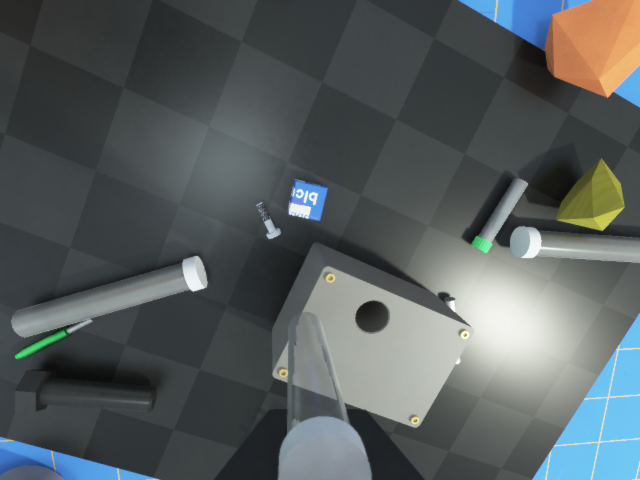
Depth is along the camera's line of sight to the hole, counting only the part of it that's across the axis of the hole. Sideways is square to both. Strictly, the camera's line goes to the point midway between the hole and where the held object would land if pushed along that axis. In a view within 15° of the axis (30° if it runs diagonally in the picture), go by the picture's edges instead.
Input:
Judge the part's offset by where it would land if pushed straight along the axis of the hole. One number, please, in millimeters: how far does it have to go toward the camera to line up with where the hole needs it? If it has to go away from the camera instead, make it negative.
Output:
-14.7 mm
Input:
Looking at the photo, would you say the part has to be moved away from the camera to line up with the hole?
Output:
Yes
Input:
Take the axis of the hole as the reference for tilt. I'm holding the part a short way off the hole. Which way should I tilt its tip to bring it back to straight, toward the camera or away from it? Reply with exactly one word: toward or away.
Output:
toward
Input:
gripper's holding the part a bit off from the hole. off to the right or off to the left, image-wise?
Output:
to the left
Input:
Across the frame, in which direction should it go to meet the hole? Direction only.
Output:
right
